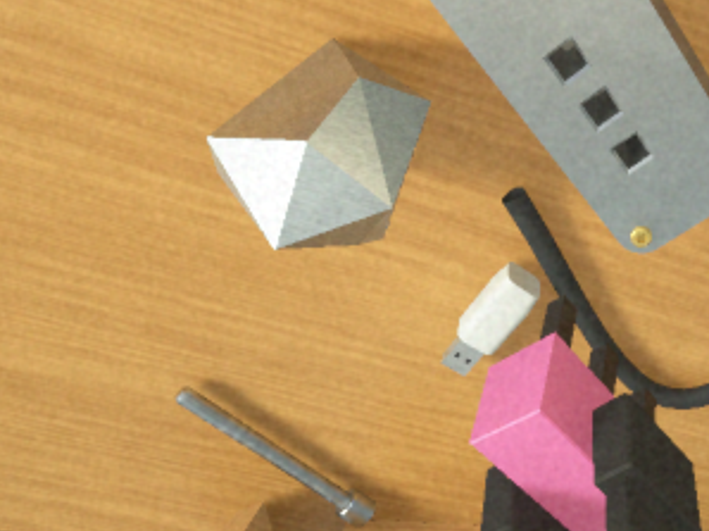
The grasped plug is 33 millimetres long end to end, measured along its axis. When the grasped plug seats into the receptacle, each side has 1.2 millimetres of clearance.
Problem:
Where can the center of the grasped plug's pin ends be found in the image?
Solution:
[604, 354]
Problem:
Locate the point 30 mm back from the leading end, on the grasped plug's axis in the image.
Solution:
[586, 484]
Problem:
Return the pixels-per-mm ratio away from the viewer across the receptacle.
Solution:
4.7
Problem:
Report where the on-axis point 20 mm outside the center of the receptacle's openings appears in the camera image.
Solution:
[603, 152]
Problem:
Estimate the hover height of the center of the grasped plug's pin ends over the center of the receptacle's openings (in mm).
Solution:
68 mm
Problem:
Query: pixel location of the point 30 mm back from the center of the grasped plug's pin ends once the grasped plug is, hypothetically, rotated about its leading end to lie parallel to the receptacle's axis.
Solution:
[609, 477]
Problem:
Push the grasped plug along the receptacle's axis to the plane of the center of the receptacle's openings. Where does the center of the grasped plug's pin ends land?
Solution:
[598, 169]
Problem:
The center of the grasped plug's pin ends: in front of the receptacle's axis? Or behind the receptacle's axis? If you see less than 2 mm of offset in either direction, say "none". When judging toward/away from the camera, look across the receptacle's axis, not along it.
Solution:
Behind
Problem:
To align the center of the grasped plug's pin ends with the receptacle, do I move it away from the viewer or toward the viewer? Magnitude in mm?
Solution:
Toward, 13 mm
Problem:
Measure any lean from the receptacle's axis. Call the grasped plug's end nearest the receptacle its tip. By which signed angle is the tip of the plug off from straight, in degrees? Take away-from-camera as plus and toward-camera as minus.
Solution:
-3°
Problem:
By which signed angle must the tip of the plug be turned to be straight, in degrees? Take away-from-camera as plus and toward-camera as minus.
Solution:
+3°
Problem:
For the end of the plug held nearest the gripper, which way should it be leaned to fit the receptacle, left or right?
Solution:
right
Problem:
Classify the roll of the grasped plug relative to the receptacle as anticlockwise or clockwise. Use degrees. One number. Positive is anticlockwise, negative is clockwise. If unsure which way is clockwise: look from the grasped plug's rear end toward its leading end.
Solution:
0
